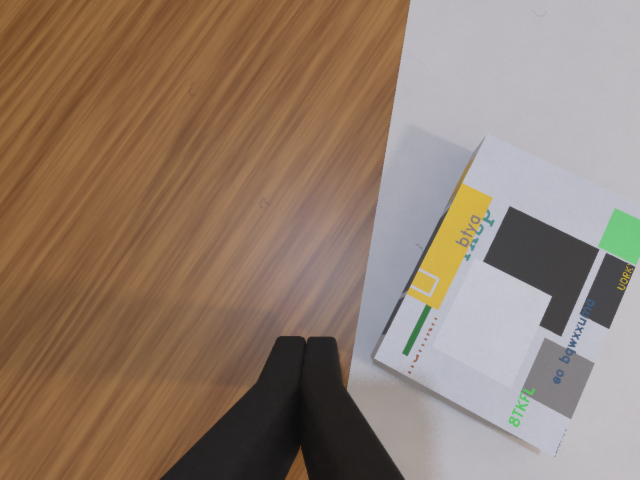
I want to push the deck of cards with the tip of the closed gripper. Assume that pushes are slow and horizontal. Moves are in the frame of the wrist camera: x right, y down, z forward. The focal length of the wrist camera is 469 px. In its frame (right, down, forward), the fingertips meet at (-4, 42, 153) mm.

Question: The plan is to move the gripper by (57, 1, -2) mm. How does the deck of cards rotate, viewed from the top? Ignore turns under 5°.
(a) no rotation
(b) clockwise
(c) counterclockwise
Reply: c

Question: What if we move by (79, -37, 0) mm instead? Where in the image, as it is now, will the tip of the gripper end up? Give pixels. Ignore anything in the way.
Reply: (550, 254)

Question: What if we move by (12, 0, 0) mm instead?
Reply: (343, 369)

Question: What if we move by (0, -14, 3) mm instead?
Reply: (306, 324)
